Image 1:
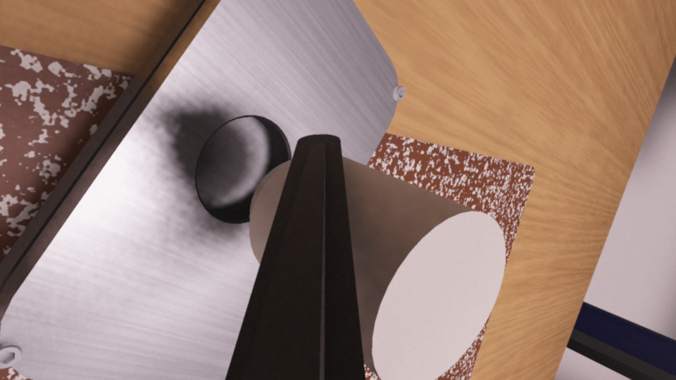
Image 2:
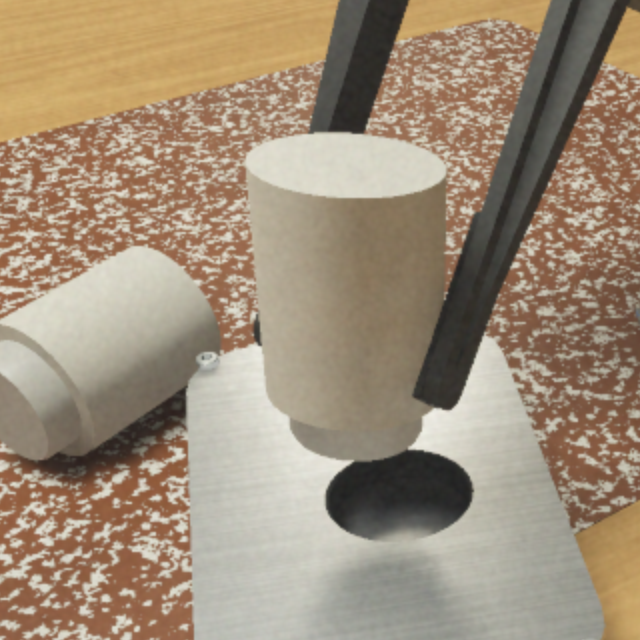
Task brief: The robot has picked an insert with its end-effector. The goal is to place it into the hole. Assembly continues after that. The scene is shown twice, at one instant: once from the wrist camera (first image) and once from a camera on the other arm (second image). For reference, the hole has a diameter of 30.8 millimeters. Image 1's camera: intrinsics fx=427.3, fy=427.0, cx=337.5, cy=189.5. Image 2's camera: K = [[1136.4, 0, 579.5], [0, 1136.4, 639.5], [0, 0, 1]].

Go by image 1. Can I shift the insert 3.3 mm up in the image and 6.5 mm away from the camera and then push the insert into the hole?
Not yet. That move goes the wrong way. Tilt the insert's tail end 4° up in the image and 7° away from the camera, pivoting on its tip. Shift the insert 3.3 mm up in the image and 6.5 mm towards the camera. Then slide it straight in.
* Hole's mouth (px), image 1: (247,171)
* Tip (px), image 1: (293,205)
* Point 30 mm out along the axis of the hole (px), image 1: (316,202)
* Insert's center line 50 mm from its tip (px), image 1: (431,293)
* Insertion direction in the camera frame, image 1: [-0.70, -0.28, 0.66]
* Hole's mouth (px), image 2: (399,493)
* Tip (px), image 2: (356,428)
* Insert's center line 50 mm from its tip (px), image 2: (348,183)
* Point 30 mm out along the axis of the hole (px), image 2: (383,374)
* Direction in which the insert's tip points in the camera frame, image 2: [-0.09, 0.77, 0.64]
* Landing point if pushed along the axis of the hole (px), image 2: (366,491)
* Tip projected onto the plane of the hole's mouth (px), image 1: (258,188)

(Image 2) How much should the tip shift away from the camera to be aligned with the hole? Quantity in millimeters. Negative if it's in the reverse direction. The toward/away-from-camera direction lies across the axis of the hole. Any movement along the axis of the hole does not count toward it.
-2.1

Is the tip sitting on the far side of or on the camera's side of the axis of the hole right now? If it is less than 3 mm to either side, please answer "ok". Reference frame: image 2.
ok
